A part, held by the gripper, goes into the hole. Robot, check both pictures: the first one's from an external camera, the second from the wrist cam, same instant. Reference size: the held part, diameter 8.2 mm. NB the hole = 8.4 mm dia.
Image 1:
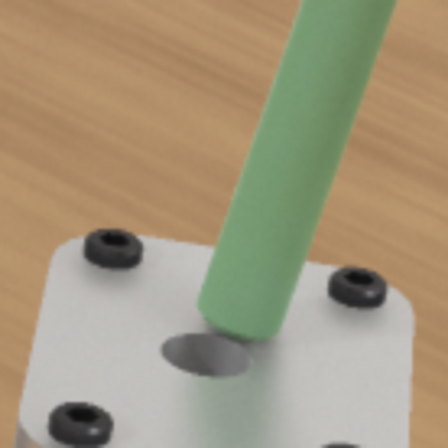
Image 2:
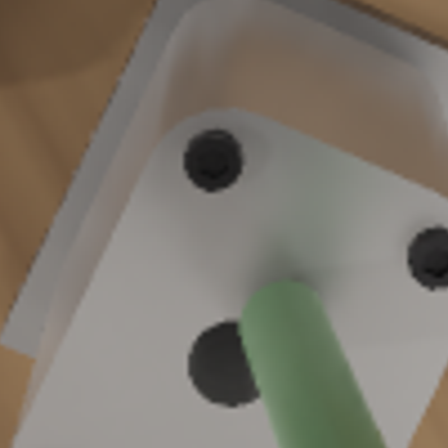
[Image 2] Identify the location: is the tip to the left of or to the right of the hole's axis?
Right

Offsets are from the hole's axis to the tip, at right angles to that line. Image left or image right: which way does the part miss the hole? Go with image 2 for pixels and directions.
Image right

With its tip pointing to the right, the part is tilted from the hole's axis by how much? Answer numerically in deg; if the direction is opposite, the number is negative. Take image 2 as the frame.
-9.7

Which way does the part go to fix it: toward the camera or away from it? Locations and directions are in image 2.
Away from the camera, 4.6 mm.

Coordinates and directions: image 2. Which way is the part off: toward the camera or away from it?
Toward the camera, 4.6 mm.

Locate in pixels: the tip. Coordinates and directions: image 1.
[236, 322]

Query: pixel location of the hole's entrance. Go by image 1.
[206, 355]

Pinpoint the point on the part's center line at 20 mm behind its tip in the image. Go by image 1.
[306, 124]

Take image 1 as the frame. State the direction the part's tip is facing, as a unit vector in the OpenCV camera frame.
[-0.33, 0.93, 0.19]

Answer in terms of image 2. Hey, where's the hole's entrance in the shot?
[232, 363]

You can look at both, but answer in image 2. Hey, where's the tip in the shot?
[281, 319]

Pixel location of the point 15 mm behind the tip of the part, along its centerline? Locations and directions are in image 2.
[311, 396]

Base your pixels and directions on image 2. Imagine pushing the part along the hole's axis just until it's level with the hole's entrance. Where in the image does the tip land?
[281, 316]

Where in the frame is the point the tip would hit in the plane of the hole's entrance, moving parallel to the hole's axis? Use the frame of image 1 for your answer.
[235, 329]

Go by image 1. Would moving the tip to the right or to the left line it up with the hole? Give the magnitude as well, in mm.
2.2 mm left

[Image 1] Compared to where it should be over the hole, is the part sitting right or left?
right
